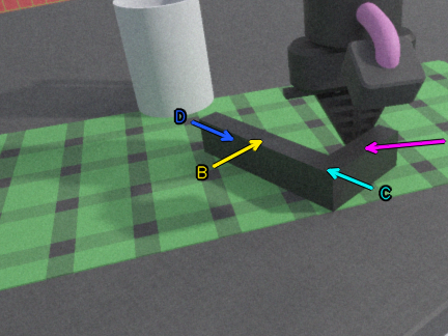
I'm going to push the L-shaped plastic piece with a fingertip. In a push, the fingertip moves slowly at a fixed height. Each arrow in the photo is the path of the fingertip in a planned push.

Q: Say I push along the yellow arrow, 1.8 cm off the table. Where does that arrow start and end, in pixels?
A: From (214, 166) to (260, 141)

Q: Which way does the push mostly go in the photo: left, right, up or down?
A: right

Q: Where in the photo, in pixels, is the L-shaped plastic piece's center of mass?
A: (297, 158)

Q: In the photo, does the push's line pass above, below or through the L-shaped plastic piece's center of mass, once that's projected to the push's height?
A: Above it

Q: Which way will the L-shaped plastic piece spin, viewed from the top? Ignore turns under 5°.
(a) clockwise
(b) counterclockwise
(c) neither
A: a
